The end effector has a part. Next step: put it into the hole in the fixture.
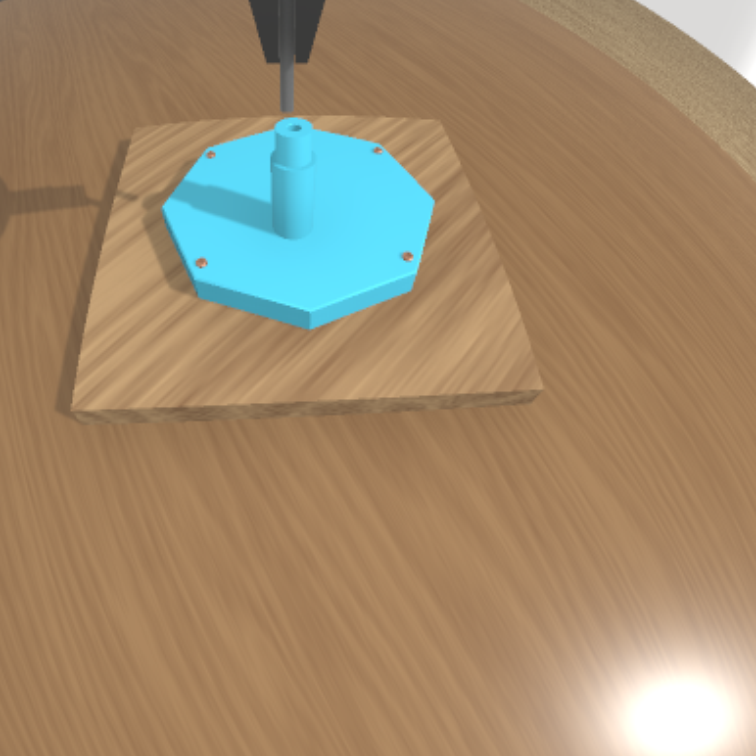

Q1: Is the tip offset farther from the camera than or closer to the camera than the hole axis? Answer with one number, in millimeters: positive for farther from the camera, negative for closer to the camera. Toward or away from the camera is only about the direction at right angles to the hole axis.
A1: -1.2

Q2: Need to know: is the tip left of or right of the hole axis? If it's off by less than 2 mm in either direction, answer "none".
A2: Left

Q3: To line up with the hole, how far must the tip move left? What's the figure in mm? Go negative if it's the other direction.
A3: -2.6

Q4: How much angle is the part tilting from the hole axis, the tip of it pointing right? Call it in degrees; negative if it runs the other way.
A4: 0
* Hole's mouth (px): x=293, y=127
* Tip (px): x=287, y=109
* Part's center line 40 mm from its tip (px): x=287, y=12
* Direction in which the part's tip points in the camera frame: [0.00, 0.46, 0.89]
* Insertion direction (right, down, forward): [0.00, 0.46, 0.89]
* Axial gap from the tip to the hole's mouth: 8.9 mm
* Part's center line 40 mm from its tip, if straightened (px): x=286, y=12
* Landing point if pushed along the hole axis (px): x=287, y=128
